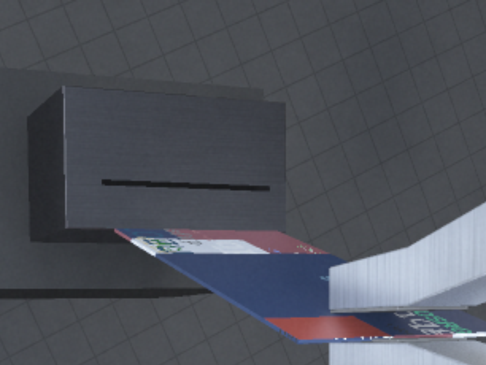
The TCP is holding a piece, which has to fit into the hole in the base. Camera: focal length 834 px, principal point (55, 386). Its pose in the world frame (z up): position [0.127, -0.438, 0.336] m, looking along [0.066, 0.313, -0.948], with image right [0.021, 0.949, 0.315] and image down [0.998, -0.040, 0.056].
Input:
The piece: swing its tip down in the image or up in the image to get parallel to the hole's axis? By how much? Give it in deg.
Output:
down, 21°
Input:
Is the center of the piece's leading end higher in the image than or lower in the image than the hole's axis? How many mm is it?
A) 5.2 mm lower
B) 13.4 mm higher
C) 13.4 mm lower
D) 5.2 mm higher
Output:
C
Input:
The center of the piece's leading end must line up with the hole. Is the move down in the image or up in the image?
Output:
up
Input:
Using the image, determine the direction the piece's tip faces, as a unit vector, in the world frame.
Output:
[-0.36, -0.05, -0.93]
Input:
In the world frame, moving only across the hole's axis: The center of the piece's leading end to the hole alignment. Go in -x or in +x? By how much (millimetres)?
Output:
-x, 13.9 mm
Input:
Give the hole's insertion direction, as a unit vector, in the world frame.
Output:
[0.00, 0.00, -1.00]
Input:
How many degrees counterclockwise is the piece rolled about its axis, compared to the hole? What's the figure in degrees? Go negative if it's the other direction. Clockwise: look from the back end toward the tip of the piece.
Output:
0
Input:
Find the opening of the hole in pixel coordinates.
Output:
(188, 185)
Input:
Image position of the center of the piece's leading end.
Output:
(198, 231)
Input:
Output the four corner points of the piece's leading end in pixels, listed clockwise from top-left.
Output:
(118, 228), (273, 231), (273, 233), (118, 231)
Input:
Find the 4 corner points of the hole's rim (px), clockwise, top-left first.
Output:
(104, 179), (267, 186), (267, 191), (104, 185)
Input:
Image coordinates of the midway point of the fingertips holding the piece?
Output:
(362, 325)
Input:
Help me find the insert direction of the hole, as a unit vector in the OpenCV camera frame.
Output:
[-0.31, -0.06, 0.95]
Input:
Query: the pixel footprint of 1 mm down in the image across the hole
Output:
3.5
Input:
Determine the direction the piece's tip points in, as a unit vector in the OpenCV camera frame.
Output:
[-0.35, -0.41, 0.84]
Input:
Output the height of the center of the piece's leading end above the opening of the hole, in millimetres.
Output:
5.6 mm
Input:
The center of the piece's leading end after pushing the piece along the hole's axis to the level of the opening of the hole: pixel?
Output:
(189, 233)
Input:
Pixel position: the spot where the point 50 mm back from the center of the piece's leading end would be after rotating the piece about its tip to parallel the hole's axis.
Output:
(302, 205)
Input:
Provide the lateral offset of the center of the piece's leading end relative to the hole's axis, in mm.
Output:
13.9 mm
